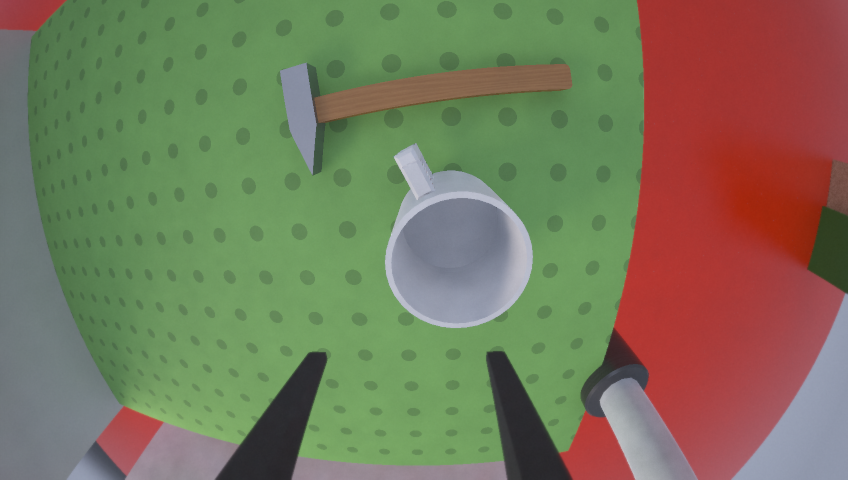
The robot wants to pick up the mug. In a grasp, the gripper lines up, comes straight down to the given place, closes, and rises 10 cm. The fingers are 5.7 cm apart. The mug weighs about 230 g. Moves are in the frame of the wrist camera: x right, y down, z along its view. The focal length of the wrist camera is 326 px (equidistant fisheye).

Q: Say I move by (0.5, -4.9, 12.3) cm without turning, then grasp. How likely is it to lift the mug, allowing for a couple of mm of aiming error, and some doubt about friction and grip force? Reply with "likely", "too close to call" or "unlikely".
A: likely

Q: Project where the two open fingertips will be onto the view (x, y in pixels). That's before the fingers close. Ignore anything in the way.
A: (382, 230) and (461, 228)

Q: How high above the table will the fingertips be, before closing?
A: 3.4 cm
